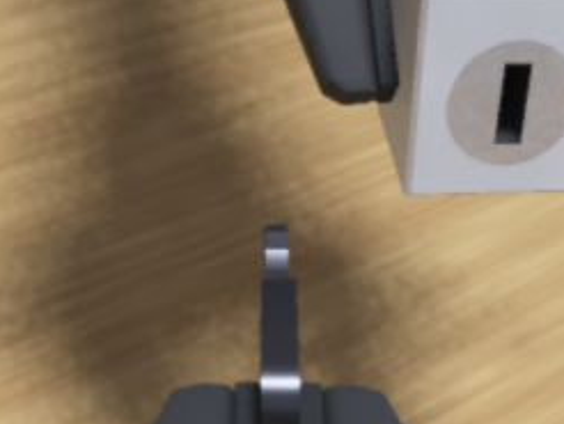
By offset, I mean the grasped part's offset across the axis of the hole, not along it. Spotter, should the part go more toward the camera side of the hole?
Yes

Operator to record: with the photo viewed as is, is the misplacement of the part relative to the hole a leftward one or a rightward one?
Leftward

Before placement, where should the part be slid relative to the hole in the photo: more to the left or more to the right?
It should be slid more to the right.

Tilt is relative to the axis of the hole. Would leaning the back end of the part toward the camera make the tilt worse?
Yes

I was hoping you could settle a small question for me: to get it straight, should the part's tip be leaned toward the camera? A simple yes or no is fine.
Yes

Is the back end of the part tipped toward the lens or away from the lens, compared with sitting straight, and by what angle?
Toward the lens, 2°

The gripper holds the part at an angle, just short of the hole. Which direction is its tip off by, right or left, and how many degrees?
Right, 4 degrees

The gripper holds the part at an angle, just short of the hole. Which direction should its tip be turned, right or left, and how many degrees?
Left, 4 degrees

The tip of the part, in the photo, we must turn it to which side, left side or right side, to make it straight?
left
